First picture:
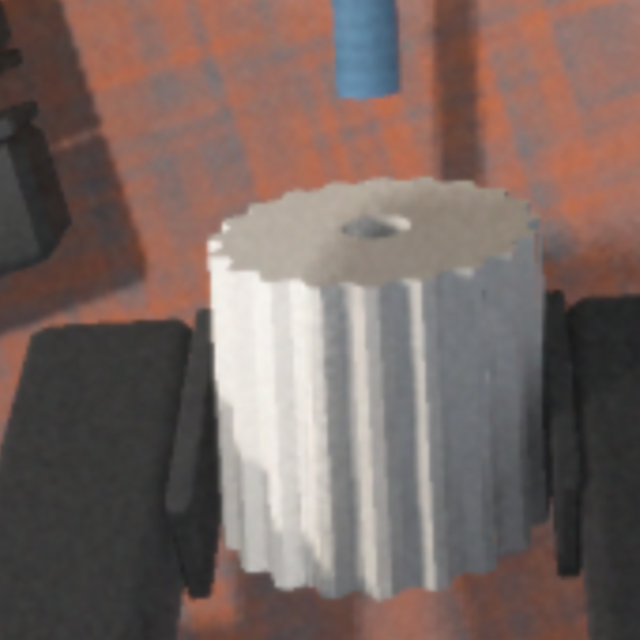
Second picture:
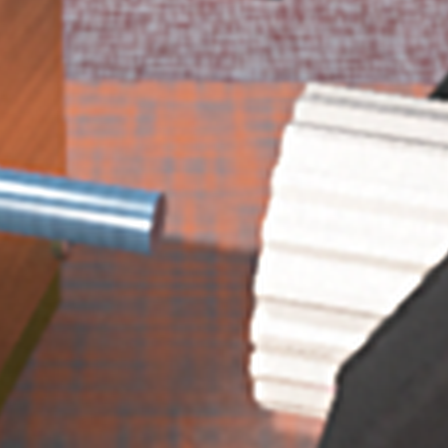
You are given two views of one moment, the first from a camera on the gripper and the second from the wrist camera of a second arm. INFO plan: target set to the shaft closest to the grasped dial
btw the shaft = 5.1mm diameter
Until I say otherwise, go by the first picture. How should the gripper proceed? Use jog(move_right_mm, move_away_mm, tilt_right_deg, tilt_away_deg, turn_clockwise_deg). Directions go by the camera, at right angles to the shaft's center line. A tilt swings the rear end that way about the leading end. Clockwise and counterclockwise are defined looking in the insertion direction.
jog(0.0, 0.0, 0, 0, 0)
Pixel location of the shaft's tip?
(369, 90)
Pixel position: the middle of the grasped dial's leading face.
(375, 226)
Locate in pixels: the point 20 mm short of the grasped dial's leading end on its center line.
(387, 481)
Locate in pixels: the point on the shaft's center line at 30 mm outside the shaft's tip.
(387, 473)
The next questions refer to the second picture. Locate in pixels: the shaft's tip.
(157, 223)
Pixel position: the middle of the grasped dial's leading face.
(289, 244)
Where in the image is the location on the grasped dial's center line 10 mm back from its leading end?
(415, 264)
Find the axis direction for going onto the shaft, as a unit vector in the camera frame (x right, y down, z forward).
[-0.97, -0.16, 0.16]
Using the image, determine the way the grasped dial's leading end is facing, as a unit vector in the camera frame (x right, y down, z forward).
[-0.97, -0.16, 0.16]
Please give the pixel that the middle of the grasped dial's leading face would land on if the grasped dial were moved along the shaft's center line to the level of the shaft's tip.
(157, 223)
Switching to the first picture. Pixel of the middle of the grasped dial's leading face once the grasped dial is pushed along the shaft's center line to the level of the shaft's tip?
(369, 90)
